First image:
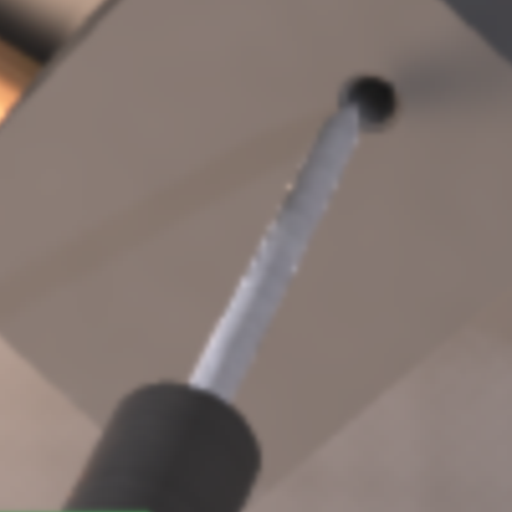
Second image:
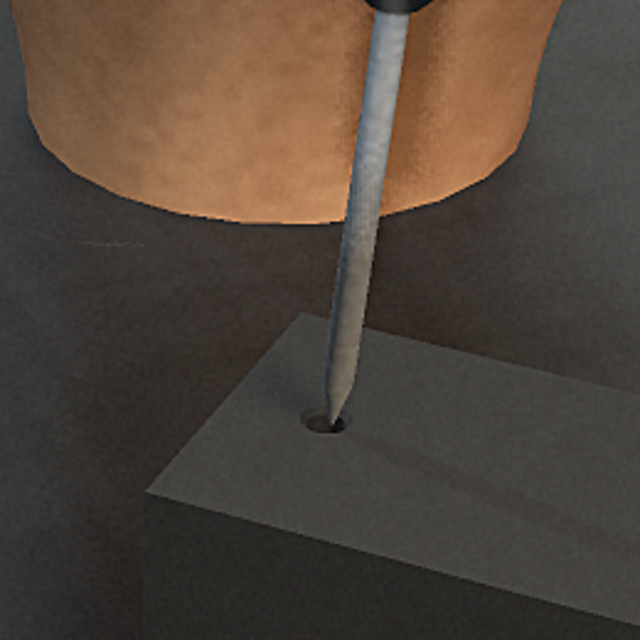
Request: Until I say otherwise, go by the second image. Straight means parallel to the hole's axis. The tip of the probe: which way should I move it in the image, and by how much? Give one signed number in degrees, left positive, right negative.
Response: -4.4°

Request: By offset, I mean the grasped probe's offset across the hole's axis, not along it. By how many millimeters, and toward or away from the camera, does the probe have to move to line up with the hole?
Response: 1 mm away from the camera.

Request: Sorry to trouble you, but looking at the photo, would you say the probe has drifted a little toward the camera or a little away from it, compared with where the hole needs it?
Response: toward

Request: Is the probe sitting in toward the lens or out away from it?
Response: in

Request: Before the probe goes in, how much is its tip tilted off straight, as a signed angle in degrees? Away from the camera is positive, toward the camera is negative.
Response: -3.5°

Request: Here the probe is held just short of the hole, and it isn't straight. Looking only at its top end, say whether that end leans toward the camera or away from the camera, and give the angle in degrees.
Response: Away from the camera, 3.5°

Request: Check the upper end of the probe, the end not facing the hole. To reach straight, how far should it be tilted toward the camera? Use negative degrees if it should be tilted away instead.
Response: 3.5°
